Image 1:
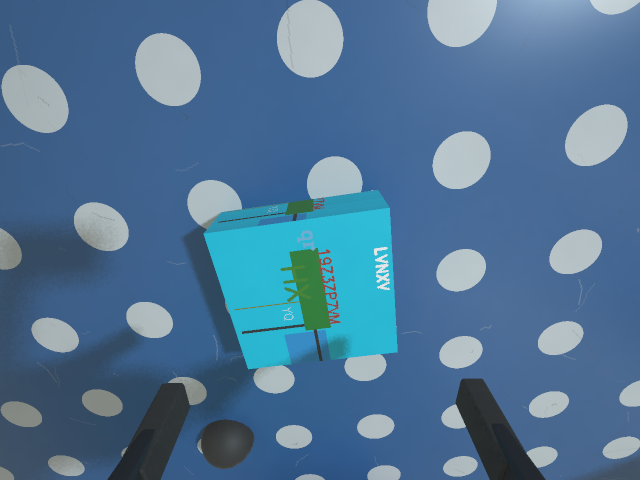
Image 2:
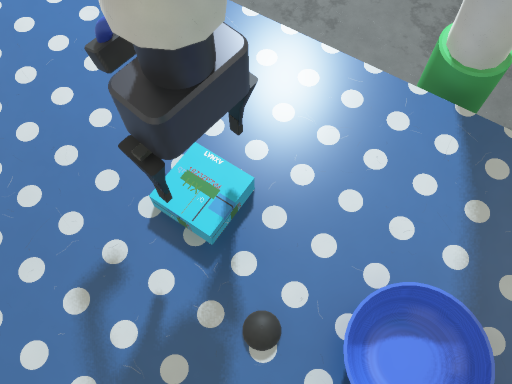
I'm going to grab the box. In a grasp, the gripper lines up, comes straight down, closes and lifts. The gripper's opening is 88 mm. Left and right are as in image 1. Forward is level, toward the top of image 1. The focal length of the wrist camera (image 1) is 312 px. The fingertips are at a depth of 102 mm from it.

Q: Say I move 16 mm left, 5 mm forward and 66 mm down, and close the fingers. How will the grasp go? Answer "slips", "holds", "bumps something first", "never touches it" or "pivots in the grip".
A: bumps something first
